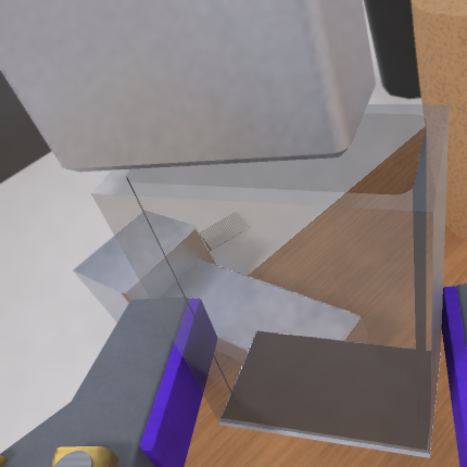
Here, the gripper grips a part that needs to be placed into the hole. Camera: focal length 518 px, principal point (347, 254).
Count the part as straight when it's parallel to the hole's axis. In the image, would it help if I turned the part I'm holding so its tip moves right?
No

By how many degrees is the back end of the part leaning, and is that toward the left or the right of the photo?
4°, toward the left.

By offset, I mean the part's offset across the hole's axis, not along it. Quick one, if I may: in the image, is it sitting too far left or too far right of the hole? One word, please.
left

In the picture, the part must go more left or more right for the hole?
More right

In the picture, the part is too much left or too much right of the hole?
Too much left

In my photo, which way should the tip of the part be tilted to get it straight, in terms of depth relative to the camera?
Away from the camera

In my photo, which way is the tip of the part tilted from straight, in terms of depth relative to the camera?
Toward the camera
